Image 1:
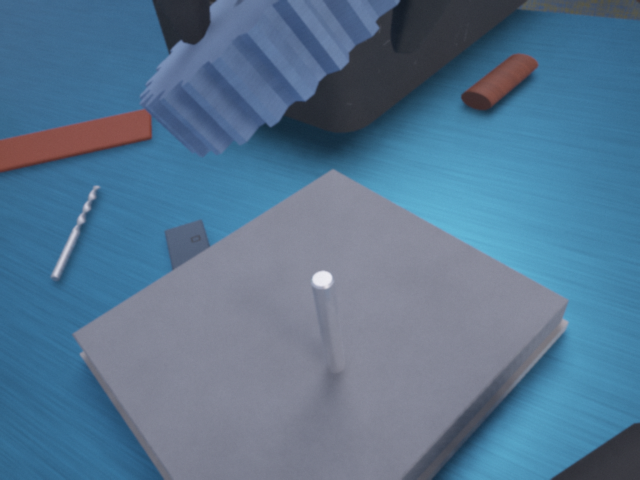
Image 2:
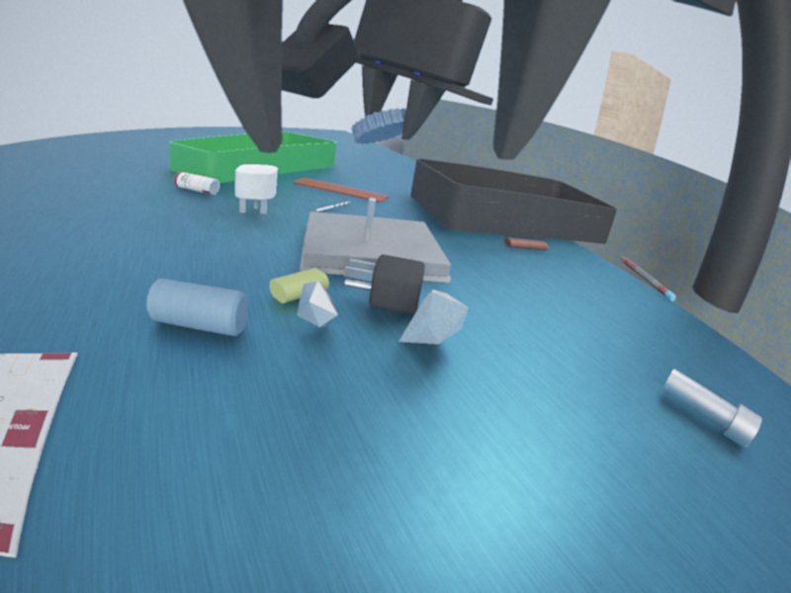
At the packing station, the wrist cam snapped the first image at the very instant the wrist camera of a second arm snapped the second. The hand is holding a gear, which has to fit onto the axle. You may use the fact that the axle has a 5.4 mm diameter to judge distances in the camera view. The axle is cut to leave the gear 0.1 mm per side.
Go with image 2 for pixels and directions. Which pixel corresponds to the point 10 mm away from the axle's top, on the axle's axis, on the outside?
[374, 186]
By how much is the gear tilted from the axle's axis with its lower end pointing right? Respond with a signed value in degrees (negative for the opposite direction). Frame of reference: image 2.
24
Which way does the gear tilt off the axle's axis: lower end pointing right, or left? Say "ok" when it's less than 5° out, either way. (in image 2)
right
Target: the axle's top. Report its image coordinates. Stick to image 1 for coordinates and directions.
[322, 278]
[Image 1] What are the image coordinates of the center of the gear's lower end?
[291, 50]
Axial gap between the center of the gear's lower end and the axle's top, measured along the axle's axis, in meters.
0.0520 m
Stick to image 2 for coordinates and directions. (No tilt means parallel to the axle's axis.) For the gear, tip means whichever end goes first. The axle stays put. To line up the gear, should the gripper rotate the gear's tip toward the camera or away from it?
Rotate the tip 21° away from the camera.
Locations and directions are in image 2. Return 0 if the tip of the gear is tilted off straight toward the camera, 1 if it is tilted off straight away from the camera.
0
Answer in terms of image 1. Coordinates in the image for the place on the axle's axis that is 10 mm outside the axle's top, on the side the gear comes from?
[317, 247]
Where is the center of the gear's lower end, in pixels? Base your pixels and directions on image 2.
[385, 133]
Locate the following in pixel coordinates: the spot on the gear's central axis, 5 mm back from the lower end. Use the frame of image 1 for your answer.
[271, 25]
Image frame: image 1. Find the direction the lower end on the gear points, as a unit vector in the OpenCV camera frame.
[0.61, 0.60, 0.51]
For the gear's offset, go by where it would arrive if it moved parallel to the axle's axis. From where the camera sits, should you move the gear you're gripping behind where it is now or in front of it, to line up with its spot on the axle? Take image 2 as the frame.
In front
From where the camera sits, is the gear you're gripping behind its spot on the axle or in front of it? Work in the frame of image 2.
Behind
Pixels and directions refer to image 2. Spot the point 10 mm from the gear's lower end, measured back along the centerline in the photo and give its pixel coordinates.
[381, 121]
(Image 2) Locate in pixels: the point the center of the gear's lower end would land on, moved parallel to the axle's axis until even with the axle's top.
[375, 198]
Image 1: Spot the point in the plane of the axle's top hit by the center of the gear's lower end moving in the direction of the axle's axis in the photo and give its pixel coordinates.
[323, 267]
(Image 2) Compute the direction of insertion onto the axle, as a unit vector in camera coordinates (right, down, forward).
[-0.16, 0.87, 0.46]
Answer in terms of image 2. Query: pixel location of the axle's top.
[372, 199]
